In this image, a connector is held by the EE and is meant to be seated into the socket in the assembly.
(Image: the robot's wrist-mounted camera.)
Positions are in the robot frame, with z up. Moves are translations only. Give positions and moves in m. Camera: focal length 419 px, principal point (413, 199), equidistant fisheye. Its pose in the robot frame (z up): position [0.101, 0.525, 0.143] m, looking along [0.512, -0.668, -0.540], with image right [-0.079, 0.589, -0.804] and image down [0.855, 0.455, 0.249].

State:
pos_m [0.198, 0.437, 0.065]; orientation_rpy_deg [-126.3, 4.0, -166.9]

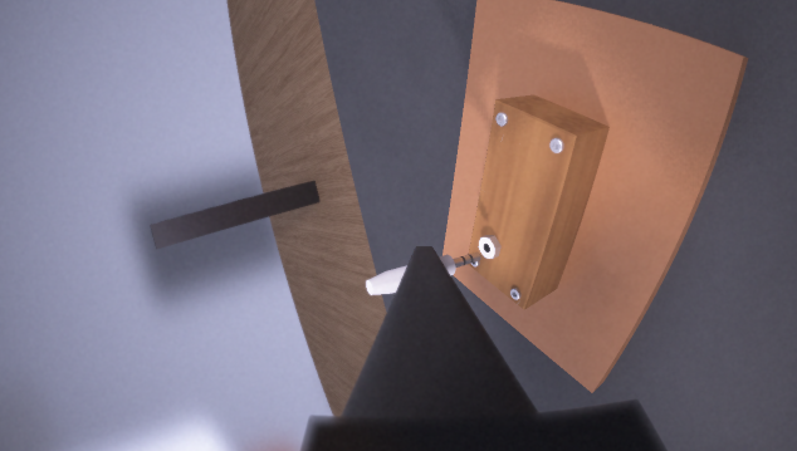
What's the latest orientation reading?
[-126.3, 4.0, -166.9]
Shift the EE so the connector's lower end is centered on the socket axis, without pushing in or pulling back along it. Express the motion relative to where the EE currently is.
[0.001, -0.003, 0.000]
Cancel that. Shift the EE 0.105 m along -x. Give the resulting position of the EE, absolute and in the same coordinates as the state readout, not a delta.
[0.093, 0.437, 0.065]
